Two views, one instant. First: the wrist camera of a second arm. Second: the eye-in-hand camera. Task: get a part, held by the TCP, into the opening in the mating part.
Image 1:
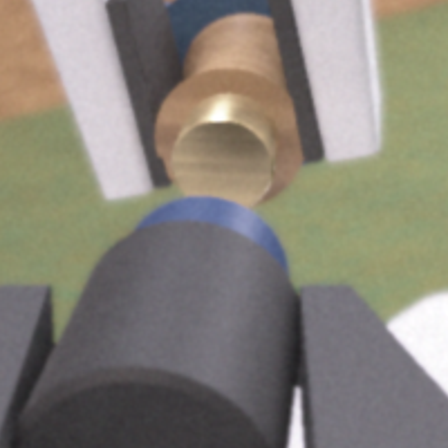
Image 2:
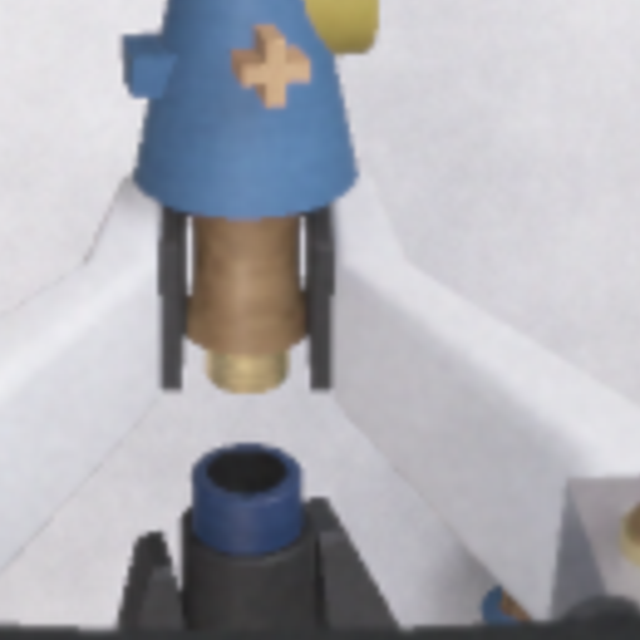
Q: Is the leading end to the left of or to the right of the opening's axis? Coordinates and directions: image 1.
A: Left
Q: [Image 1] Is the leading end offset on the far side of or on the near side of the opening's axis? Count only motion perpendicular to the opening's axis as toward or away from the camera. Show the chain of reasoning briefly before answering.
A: Image 1: leading end at (222, 166), opening at (206, 270)
Image 2: leading end at (247, 374), opening at (247, 471)
Let g be the gap along the axis, d the offset away from image 1's camera, and s the offset to the right in image 1
s ≈ -1.2 mm
In image 1 it looks 8.9 mm out along the axis: 0.48 g - 0.88 d - 0.01 s = 8.9
In image 2 it looks 10.5 mm out along the axis: 0.83 g + 0.49 d + 0.27 s = 10.5
Solving: g = 14.4 mm, d = -2.3 mm
Final answer: Near side
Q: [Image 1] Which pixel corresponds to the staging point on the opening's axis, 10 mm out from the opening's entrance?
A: (222, 214)
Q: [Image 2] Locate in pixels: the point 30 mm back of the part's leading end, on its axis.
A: (245, 112)
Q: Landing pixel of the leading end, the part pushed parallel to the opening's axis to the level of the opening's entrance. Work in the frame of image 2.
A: (247, 483)
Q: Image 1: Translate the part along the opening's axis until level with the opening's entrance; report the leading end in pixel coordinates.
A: (198, 240)
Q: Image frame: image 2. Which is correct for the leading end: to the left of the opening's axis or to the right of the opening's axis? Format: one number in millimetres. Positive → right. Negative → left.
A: 0.0
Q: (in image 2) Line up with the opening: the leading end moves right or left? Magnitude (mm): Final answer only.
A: 0.0 mm
